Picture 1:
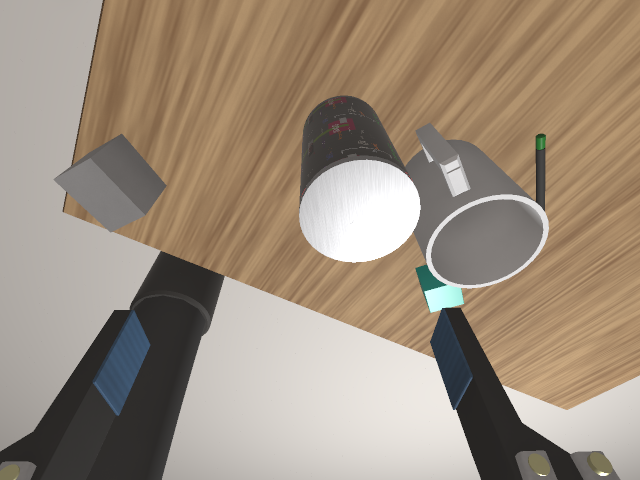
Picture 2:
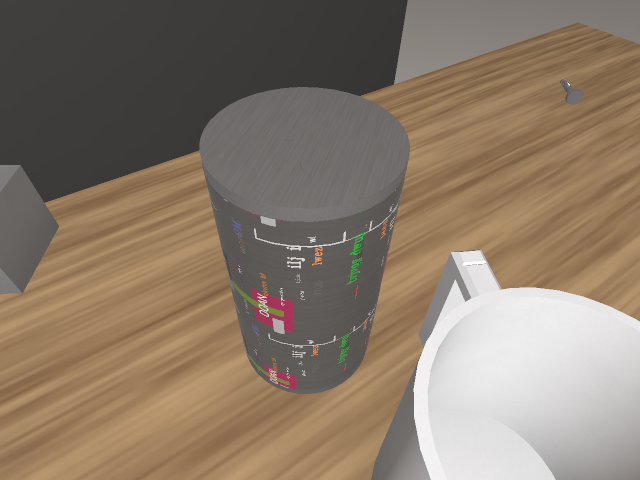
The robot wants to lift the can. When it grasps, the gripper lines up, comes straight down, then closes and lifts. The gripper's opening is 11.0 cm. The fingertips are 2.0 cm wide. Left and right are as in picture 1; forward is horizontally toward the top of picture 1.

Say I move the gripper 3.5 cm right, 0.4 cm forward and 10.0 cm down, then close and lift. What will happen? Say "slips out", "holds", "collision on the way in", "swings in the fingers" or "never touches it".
holds

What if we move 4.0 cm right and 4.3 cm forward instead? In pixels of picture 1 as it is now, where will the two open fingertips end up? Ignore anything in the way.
[233, 233] and [594, 233]

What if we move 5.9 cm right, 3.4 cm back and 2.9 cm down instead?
[304, 322] and [517, 320]

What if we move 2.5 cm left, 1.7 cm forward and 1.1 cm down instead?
[71, 274] and [371, 273]

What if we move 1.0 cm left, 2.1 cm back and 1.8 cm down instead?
[151, 325] and [392, 323]
